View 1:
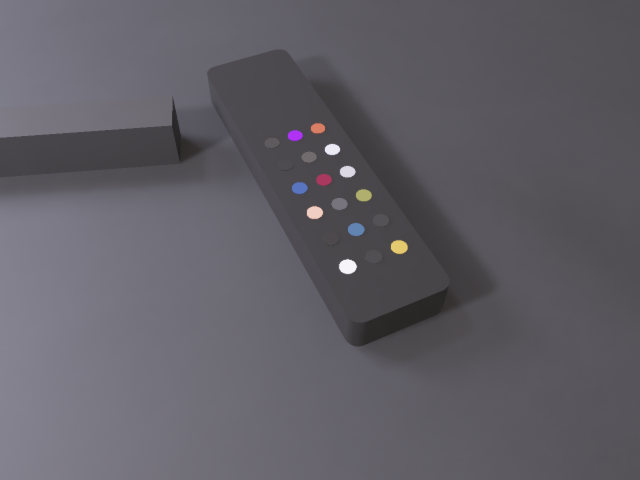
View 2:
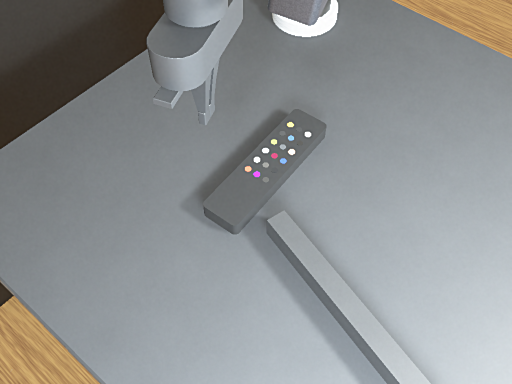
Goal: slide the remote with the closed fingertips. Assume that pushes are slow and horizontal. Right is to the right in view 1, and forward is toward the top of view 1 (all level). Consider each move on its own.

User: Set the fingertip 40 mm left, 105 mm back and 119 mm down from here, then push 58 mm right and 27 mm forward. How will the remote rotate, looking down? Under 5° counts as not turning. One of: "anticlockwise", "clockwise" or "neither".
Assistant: anticlockwise

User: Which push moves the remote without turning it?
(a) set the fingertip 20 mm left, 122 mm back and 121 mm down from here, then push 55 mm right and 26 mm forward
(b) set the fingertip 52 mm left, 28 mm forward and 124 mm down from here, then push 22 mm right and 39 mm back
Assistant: (b)

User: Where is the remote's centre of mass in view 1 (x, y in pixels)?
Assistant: (312, 176)

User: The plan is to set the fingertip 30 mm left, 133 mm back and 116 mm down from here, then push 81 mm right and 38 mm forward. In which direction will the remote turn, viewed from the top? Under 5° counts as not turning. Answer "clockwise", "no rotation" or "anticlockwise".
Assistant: anticlockwise

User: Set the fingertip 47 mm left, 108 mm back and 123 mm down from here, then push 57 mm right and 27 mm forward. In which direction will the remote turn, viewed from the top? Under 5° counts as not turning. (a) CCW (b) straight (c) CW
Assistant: a
